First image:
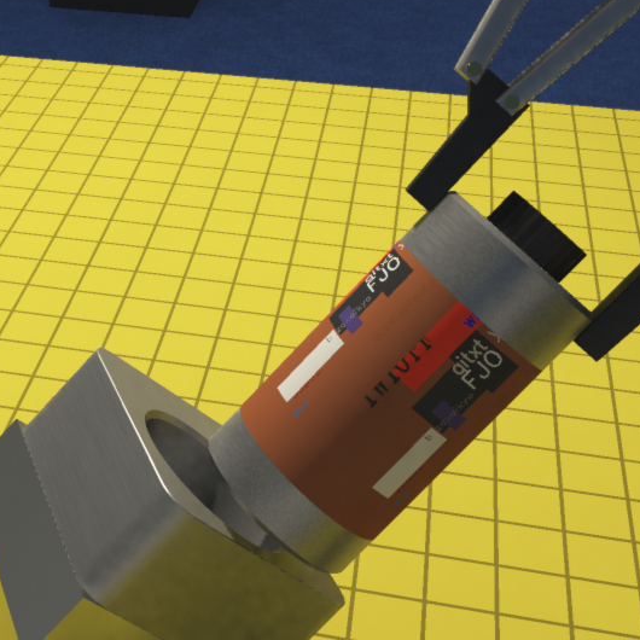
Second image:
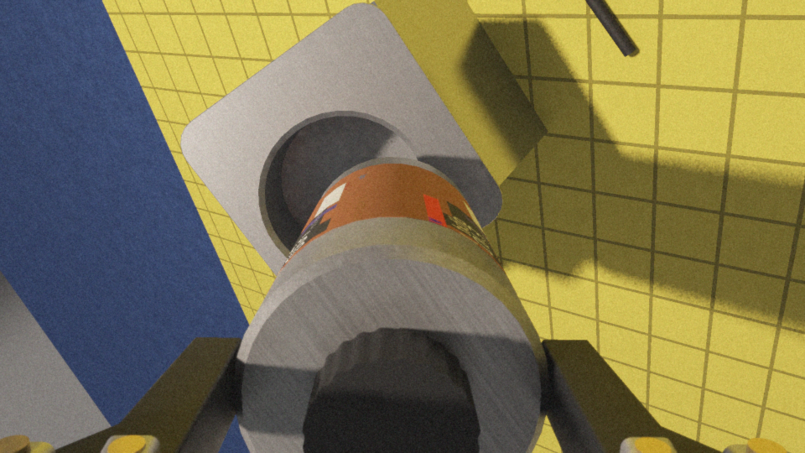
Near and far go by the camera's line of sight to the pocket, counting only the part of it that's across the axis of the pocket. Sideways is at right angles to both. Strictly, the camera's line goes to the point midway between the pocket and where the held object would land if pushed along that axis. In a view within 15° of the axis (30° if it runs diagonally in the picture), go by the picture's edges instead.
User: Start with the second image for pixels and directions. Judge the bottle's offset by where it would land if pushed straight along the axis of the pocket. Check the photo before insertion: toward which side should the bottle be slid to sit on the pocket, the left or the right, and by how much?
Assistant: The left, 17 mm
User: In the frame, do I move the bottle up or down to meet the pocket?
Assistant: up
